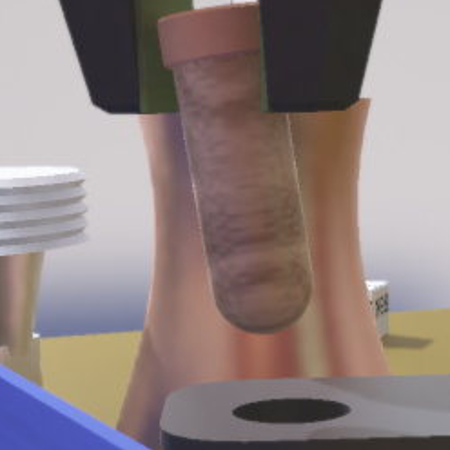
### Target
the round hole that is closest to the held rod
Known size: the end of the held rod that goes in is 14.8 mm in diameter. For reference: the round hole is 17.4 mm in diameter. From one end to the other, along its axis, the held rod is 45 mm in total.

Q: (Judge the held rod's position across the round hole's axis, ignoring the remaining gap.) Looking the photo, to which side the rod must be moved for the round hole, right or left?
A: Right
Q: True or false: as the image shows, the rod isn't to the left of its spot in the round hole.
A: False
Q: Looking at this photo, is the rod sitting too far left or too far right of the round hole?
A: It's sitting too far left.
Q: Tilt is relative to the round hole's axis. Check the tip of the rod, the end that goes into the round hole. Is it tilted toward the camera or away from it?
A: Toward the camera
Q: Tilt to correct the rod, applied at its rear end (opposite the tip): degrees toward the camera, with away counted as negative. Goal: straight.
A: 2°
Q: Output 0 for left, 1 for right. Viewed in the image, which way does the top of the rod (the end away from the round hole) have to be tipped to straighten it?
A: 1
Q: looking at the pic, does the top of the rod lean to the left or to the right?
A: left
